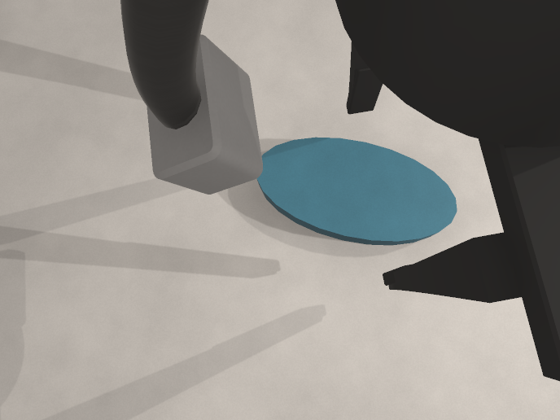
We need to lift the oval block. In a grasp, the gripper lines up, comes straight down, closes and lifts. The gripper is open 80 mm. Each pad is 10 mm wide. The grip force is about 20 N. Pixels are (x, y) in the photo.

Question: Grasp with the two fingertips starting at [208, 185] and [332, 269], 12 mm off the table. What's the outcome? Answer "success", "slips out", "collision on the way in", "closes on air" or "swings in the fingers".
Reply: closes on air
